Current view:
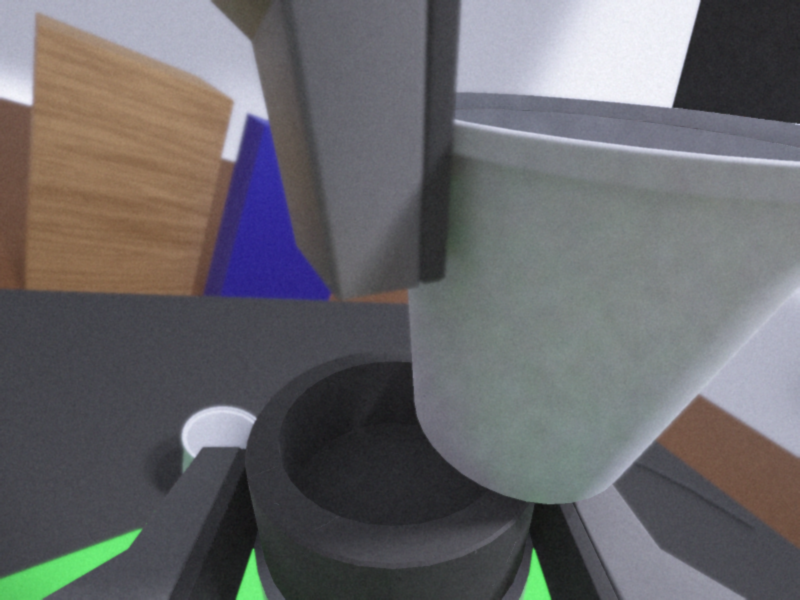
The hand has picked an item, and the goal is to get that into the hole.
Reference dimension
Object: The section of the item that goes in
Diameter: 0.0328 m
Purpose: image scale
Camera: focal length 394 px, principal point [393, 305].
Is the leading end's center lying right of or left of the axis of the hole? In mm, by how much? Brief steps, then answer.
Leading end at [515, 406], hole at [393, 422]
Gap along the axis ≈ 5.4 mm
Pushed straight in, it lands at [511, 432]
Its miss has a component of 118.5 px right
Scale that way ≈ 5.95 px/mm
Offset = 118.5 / 5.95 = 19.9 mm
Answer: right, 19.9 mm
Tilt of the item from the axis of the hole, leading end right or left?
left
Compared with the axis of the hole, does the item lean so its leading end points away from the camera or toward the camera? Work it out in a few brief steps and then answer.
If it were straight, the item would be seen about 53° from end-on
It's seen about 47° from end-on
Its tail end leans 53 - 47 = 6° toward the camera, so its leading end points away from the camera
Answer: away
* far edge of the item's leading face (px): [510, 346]
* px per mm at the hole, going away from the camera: 4.0
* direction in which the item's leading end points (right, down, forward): [-0.06, 0.85, 0.53]
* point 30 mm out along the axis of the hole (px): [393, 256]
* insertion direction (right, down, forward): [0.00, 0.91, 0.42]
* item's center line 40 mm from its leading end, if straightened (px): [559, 139]
